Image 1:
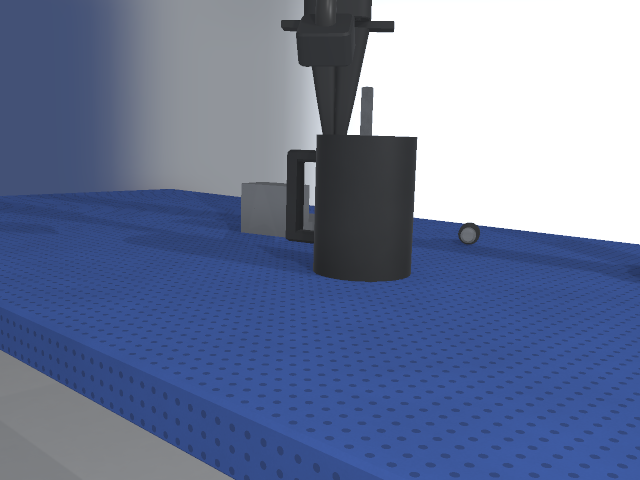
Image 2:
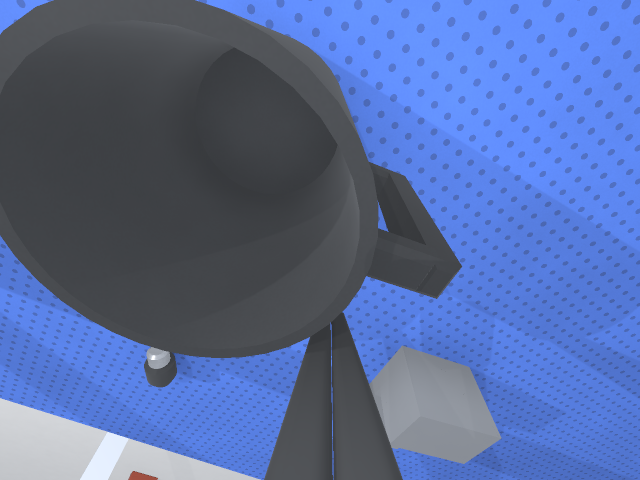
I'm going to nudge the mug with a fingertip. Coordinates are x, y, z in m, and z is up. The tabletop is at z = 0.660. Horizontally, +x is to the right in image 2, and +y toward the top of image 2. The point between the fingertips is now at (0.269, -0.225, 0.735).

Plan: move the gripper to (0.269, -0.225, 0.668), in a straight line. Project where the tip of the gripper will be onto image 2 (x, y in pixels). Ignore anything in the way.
(329, 223)

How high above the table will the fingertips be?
0.008 m

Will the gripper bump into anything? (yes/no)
yes
